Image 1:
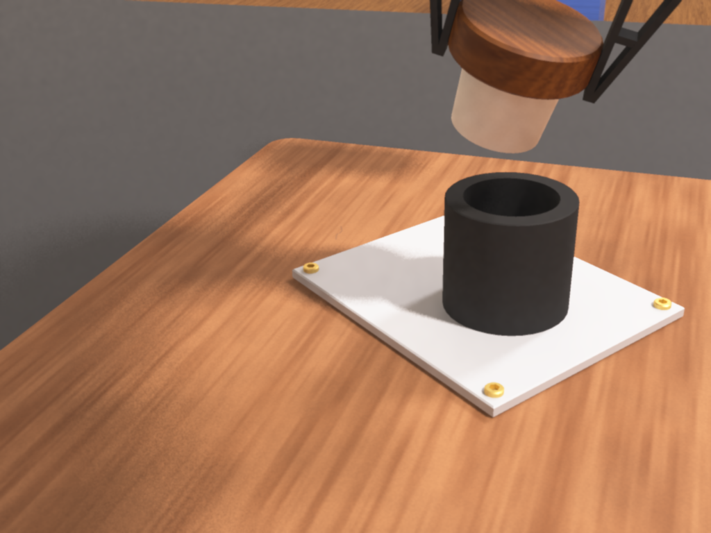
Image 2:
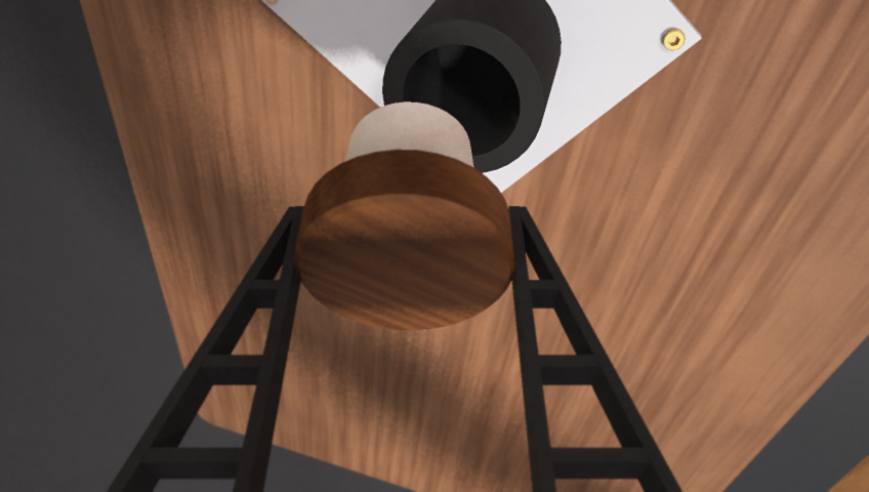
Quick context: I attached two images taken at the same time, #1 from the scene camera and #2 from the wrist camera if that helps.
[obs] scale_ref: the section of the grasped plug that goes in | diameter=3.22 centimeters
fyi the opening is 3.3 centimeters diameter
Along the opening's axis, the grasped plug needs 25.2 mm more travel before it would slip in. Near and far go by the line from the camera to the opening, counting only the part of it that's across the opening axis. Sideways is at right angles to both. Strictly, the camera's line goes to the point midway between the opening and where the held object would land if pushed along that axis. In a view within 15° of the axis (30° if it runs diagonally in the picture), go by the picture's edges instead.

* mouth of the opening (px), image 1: [511, 196]
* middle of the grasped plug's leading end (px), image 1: [495, 126]
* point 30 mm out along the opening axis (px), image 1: [516, 112]
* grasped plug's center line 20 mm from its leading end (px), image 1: [513, 73]
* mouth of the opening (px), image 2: [460, 103]
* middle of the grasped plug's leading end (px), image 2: [410, 151]
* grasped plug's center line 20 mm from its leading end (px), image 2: [407, 211]
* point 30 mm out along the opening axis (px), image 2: [430, 159]
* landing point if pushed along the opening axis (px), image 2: [437, 106]
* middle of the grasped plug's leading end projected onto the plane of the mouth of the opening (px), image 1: [491, 197]

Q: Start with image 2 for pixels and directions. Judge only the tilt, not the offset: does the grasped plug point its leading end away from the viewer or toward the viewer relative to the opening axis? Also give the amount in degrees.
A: 2.6° toward

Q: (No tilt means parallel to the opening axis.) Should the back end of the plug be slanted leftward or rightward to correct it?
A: It should be slanted leftward.

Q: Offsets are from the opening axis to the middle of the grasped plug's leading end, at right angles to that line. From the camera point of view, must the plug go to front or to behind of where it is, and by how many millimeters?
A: To front, 4.3 mm

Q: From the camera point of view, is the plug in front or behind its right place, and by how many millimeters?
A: Behind, 4.3 mm

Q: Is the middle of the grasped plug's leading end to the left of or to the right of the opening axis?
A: left

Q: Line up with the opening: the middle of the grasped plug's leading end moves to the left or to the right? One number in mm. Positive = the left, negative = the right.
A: -5.1
